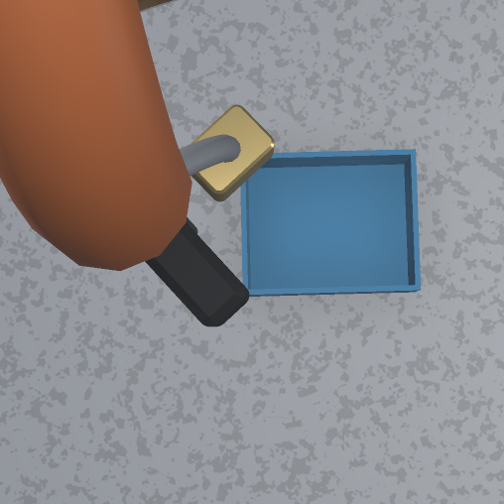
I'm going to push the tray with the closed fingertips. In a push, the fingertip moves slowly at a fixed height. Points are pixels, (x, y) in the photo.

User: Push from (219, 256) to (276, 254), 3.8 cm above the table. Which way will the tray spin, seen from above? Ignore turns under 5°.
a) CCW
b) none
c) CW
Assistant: a
